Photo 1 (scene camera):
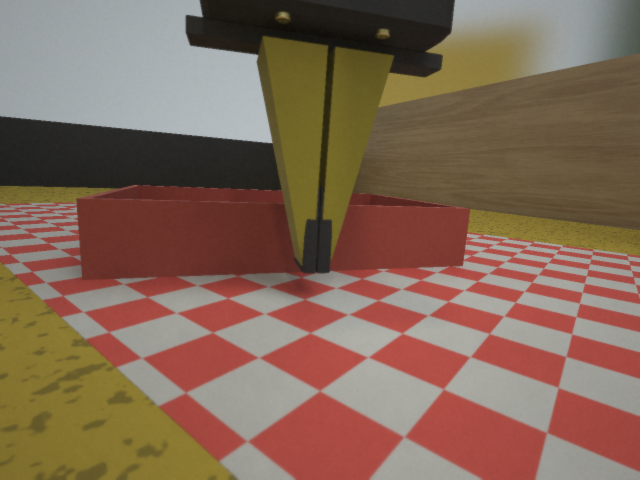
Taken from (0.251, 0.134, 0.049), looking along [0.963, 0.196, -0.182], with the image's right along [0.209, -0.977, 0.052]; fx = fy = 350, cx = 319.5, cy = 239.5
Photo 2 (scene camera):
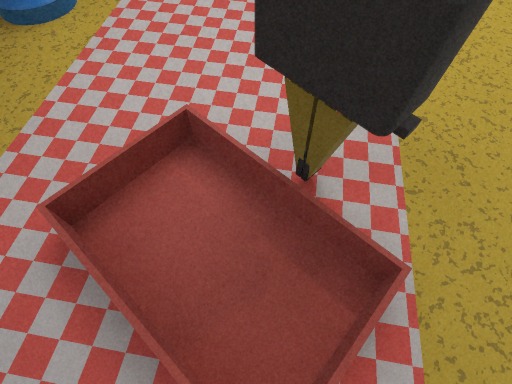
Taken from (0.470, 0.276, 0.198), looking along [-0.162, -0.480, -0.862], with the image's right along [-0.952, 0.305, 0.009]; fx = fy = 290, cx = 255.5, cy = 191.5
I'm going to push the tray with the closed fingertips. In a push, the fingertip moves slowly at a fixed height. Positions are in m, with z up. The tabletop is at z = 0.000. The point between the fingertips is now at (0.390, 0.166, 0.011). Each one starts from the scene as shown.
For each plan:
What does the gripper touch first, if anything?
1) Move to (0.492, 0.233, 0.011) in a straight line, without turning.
The tray
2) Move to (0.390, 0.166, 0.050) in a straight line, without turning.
Nothing
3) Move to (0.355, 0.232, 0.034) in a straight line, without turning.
Nothing
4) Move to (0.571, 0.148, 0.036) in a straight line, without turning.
The tray
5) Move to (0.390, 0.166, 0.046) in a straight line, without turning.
Nothing
